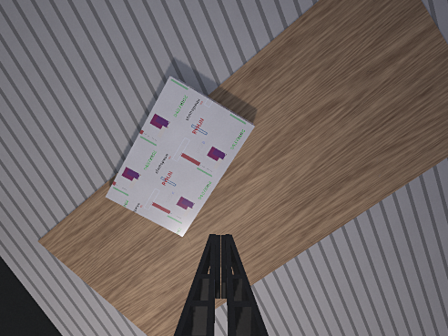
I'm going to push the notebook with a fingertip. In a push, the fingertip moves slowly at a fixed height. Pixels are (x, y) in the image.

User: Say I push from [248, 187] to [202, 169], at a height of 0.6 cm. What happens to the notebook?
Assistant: It slides along with almost no turn.
